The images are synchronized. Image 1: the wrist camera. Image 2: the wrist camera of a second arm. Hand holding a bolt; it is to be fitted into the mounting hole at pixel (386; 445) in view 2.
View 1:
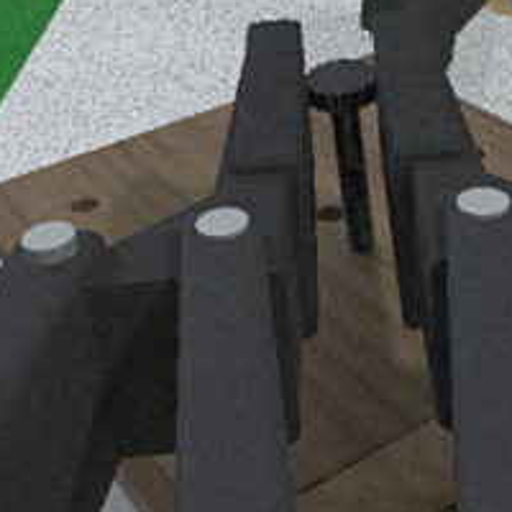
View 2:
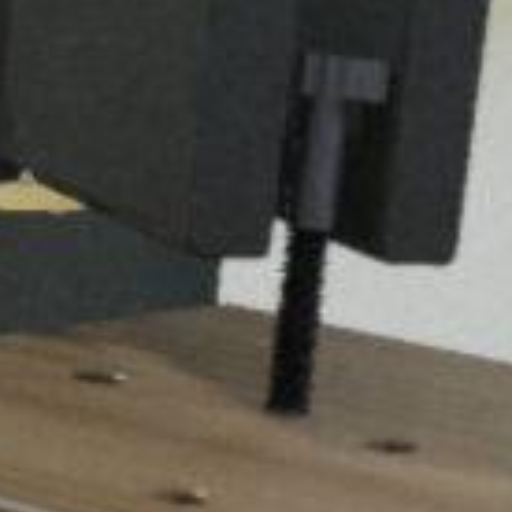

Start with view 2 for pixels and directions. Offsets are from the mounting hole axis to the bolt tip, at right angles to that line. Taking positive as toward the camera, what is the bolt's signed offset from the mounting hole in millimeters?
-7.2 mm

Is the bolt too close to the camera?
No.

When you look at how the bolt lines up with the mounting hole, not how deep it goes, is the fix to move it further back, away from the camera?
No

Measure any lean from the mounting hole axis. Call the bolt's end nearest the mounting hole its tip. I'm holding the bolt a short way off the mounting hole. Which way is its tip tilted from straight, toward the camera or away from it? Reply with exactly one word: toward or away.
toward

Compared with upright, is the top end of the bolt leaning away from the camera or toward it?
away

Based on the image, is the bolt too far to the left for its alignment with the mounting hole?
Yes

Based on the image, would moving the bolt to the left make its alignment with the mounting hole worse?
Yes

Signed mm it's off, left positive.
8.0 mm
